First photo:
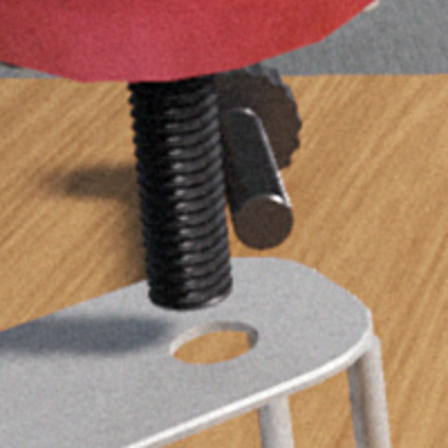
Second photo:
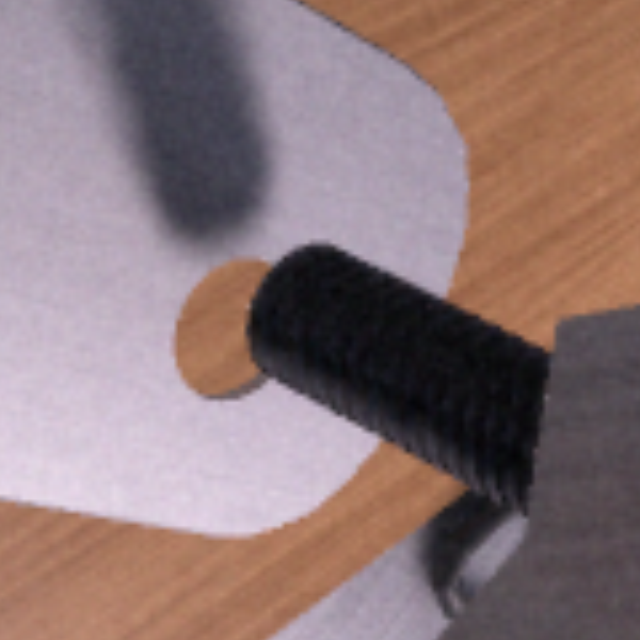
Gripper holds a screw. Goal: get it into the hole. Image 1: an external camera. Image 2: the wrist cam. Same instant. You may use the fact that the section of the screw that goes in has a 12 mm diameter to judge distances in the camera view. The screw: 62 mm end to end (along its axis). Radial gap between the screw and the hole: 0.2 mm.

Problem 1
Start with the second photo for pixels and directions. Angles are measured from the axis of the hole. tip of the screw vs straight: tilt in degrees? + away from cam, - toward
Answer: -3°
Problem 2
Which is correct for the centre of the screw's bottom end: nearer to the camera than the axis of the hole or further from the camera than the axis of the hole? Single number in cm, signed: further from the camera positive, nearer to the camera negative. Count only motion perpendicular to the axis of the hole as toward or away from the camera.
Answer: -0.1
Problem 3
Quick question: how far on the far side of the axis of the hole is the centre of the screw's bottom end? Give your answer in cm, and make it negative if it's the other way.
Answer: -0.1
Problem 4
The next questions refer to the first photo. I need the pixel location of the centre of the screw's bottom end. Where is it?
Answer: (191, 294)
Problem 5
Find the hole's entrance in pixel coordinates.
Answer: (214, 342)
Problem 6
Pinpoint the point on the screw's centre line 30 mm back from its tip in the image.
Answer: (172, 93)
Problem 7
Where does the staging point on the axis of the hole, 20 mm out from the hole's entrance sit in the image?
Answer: (196, 212)
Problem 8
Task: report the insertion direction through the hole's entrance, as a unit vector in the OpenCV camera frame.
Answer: [0.05, 0.95, 0.32]
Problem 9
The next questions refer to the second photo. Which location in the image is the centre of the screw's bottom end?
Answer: (301, 311)
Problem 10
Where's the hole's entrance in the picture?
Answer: (238, 330)
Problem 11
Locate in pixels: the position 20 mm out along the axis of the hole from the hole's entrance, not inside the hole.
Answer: (410, 420)
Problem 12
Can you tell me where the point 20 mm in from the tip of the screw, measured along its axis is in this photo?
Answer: (489, 409)
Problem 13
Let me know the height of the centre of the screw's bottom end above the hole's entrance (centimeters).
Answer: 0.6 cm
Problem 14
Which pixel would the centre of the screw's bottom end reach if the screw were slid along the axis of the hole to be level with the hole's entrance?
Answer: (247, 284)
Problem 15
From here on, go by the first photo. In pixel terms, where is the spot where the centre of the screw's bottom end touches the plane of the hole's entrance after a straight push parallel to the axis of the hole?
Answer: (197, 334)
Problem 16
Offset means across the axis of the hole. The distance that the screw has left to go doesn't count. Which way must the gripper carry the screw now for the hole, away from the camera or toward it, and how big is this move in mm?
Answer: Toward the camera, 3 mm.
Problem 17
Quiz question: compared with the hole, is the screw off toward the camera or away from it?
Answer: Away from it
